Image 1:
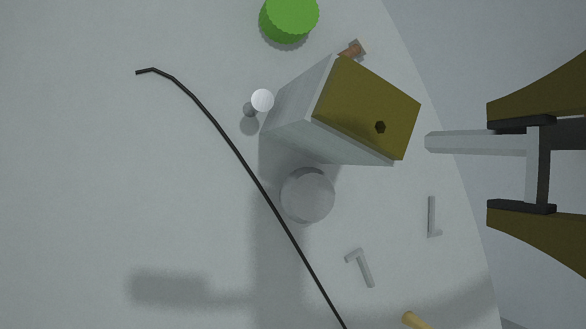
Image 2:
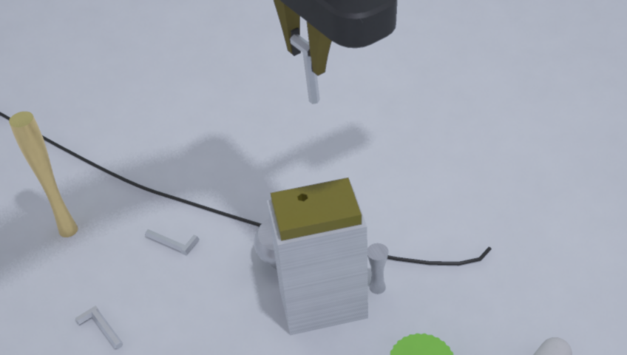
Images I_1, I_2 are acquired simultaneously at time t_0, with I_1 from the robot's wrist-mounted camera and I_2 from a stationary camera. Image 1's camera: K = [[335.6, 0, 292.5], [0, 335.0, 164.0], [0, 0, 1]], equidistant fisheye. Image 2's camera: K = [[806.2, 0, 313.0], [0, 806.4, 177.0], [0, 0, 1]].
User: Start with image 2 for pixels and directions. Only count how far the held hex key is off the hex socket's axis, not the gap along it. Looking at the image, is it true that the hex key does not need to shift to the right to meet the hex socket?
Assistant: Yes
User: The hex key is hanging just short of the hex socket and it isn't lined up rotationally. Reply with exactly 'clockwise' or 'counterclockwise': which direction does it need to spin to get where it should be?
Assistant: clockwise
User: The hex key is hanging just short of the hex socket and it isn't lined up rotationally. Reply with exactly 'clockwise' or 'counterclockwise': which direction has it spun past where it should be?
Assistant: counterclockwise
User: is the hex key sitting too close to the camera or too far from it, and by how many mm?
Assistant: too far from the camera, 24.8 mm
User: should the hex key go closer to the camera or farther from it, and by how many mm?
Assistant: closer to the camera, 24.8 mm
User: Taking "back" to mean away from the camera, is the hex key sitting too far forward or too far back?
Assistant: too far back
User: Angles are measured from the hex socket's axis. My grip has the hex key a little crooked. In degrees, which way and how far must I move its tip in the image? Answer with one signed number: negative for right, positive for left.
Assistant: 2°
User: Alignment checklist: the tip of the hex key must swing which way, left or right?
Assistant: left
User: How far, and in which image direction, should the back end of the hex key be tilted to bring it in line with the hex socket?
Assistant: 2° to the right
